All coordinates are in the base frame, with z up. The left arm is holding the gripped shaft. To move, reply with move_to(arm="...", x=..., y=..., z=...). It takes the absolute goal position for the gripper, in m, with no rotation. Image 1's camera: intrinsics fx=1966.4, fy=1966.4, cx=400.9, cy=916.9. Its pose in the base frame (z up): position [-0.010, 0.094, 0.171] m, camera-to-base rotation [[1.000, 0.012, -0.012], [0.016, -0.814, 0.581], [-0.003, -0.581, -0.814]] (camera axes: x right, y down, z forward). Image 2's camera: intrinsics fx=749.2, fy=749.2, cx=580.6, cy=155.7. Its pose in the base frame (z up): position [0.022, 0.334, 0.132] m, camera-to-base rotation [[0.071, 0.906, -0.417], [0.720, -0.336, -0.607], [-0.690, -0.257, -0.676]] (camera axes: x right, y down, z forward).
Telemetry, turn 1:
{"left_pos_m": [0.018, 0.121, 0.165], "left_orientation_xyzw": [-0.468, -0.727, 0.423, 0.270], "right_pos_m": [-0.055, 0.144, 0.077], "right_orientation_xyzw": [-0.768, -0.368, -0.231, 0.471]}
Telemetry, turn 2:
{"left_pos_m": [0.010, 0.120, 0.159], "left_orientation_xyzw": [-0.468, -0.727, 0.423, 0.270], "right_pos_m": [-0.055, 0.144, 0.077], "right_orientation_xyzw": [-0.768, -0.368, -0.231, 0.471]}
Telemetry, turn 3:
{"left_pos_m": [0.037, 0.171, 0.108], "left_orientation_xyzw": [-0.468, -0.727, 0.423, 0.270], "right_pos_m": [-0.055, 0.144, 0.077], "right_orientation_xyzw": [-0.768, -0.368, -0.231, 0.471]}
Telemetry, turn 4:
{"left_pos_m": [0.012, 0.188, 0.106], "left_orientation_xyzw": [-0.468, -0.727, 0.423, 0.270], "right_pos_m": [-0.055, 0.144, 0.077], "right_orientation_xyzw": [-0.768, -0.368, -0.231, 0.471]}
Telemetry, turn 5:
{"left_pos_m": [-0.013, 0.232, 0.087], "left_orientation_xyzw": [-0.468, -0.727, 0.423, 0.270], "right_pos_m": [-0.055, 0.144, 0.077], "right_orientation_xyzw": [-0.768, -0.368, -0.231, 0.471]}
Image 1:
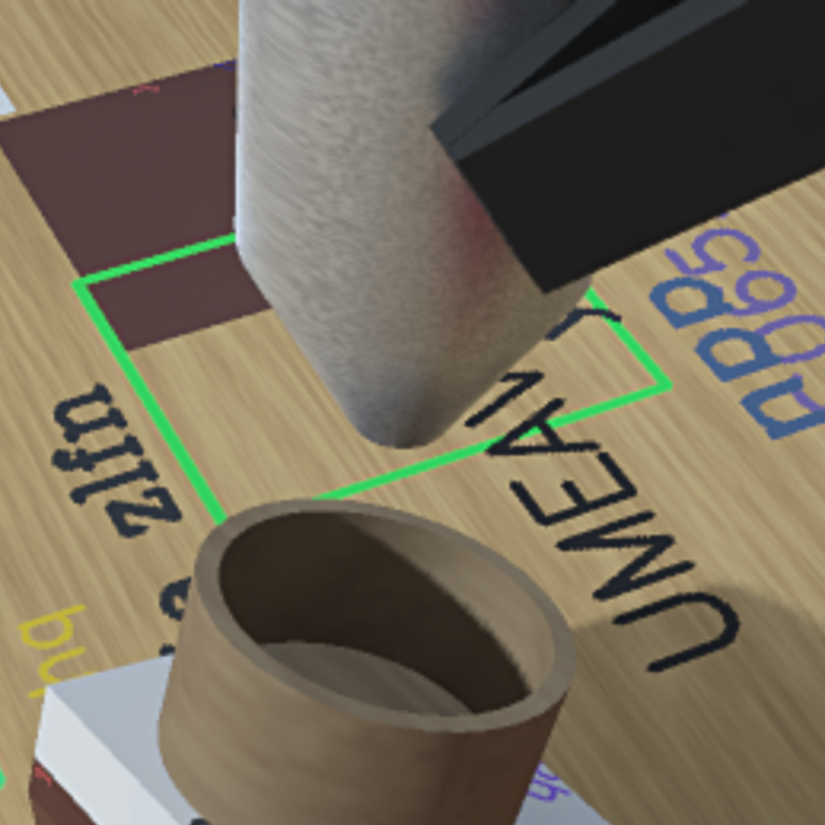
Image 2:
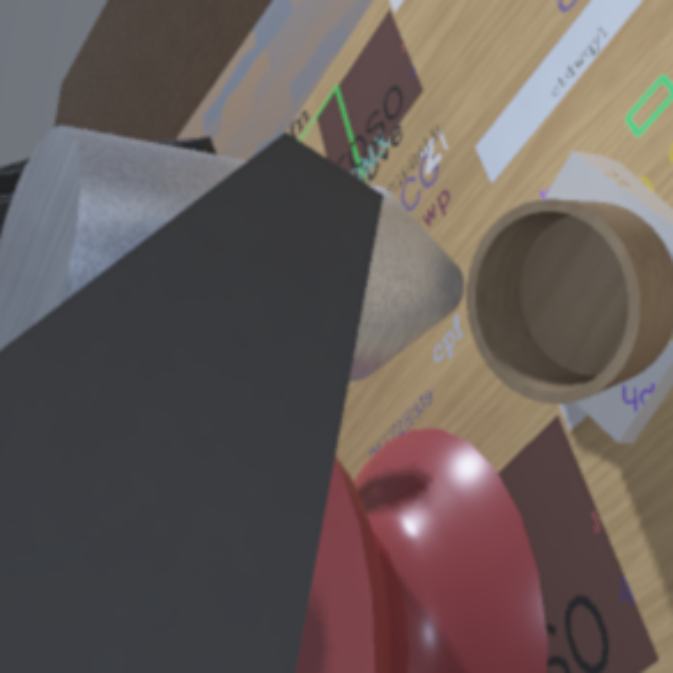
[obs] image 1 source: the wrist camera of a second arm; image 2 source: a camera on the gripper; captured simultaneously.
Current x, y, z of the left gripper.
[-0.013, 0.232, 0.087]
